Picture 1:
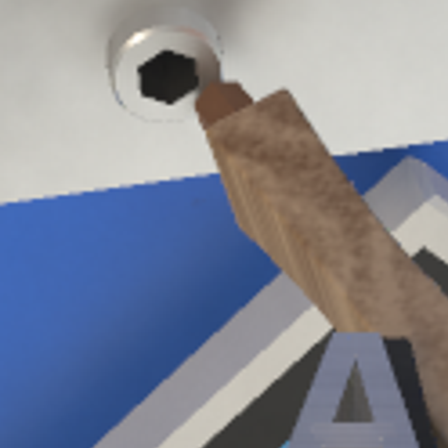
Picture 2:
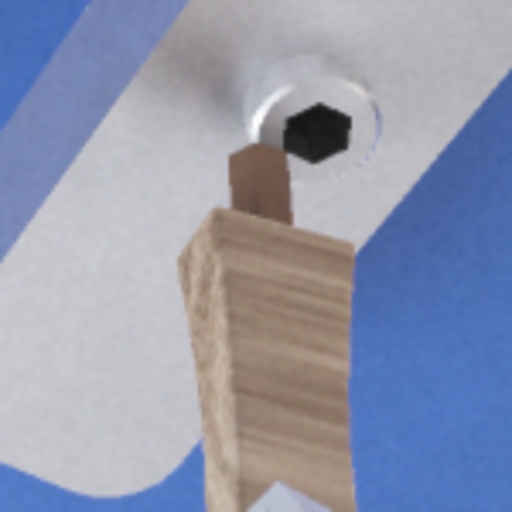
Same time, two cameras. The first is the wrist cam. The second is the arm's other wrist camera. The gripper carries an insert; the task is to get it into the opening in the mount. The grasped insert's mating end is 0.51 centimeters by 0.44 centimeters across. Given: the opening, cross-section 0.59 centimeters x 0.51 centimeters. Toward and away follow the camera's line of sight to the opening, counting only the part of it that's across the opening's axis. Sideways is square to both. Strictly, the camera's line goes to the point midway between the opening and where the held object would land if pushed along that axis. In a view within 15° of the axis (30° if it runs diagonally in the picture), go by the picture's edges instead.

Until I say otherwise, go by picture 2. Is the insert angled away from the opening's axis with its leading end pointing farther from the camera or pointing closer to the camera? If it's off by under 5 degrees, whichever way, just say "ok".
Closer
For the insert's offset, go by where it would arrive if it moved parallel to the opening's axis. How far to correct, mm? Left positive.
-5 mm
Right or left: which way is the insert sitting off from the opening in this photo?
left
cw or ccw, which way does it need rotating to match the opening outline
cw
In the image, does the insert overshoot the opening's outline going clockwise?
No.
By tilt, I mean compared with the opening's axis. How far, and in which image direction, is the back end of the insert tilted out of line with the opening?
11° to the left
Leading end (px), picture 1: x=218, y=102
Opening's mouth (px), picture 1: x=168, y=77
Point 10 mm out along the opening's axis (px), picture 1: x=184, y=146
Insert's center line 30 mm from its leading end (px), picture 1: x=390, y=317
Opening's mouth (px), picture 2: x=317, y=133
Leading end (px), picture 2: x=258, y=162
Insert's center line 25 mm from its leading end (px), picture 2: x=275, y=439
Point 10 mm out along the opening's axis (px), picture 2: x=346, y=211
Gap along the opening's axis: 1 mm
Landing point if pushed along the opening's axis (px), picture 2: x=257, y=157
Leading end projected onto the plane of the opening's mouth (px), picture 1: x=217, y=97
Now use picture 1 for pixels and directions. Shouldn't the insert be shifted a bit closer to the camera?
Yes
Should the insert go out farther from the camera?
No
